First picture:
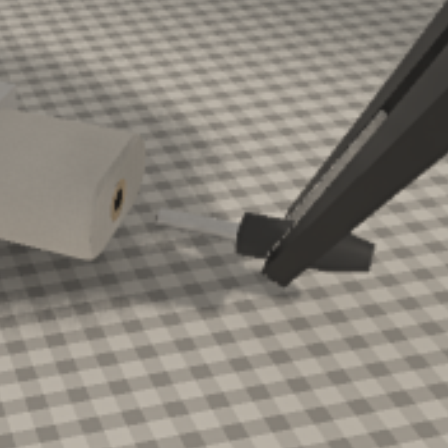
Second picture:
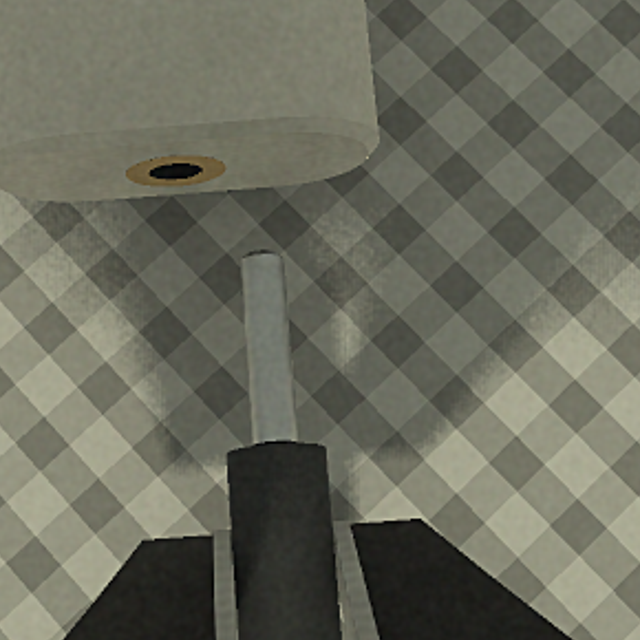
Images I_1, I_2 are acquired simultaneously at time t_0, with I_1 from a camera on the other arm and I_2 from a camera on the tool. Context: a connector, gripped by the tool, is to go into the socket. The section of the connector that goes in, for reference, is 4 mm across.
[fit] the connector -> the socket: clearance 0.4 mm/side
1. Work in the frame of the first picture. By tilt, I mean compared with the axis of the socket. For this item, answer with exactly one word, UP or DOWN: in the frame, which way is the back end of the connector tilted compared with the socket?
UP
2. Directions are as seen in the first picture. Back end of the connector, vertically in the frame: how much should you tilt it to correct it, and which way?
1.5°, down
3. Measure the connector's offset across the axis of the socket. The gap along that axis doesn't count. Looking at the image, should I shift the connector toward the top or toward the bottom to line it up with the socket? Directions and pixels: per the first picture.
Shift it toward the top of the image.
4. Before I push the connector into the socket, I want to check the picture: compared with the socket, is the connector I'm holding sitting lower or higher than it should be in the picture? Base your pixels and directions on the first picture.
lower
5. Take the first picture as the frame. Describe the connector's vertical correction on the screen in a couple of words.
Move it up
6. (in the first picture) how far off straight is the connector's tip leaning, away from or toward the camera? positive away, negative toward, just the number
+1.7°
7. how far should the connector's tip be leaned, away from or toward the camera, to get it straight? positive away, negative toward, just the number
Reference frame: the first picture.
-1.7°
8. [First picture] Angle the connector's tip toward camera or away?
toward
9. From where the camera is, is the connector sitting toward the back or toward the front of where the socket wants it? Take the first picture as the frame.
back
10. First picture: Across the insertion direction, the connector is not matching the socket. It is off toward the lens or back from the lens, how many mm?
Back from the lens, 9.7 mm.
